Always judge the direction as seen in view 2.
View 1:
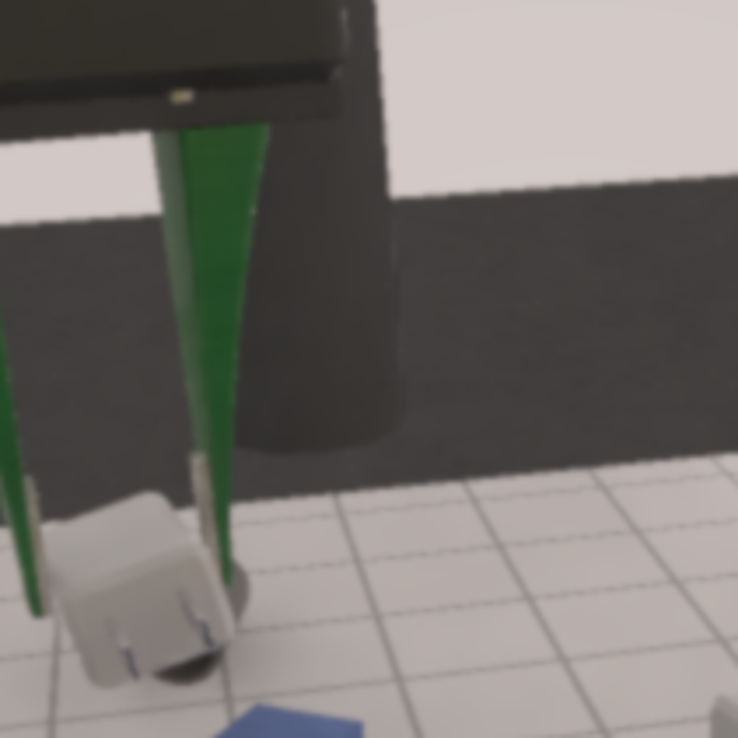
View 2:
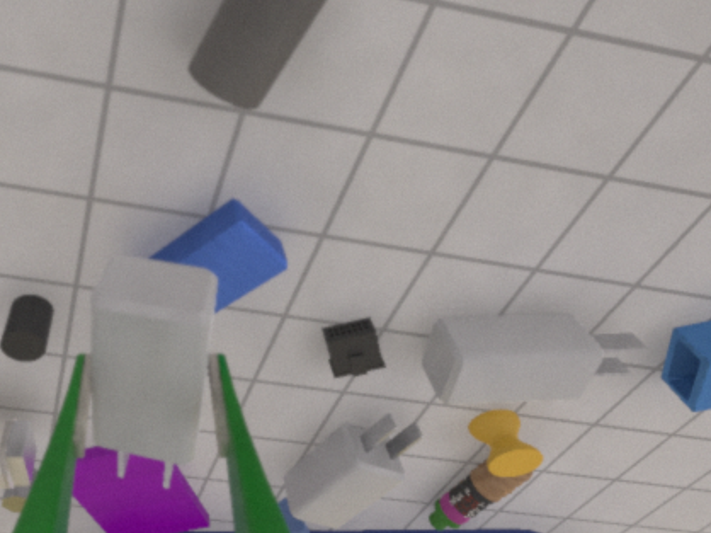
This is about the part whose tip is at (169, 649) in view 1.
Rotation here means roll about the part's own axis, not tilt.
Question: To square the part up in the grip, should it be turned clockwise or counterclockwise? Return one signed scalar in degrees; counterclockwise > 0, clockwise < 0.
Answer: +12

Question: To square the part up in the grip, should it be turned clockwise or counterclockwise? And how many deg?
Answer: Counterclockwise, 12°

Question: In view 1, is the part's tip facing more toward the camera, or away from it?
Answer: Toward
